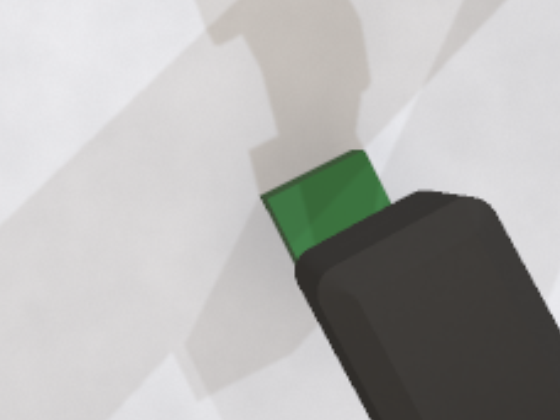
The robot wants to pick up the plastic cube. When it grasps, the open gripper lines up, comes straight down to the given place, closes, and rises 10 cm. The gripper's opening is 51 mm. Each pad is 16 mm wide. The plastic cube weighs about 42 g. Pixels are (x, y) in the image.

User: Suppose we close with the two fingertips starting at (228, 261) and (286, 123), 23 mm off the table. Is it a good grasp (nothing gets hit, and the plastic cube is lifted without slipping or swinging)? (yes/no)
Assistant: no
